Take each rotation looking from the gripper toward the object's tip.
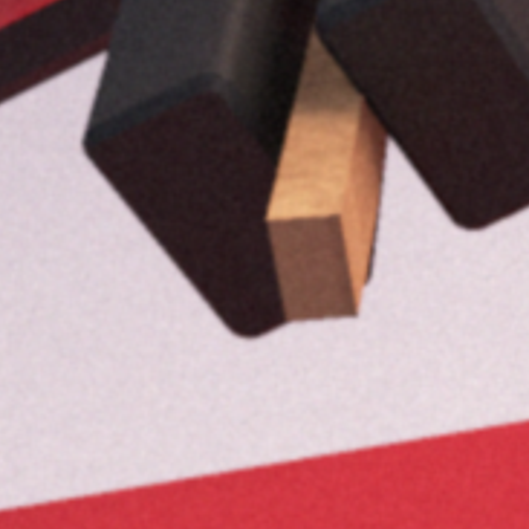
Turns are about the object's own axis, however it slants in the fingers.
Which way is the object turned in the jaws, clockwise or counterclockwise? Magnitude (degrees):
Counterclockwise, 24 degrees
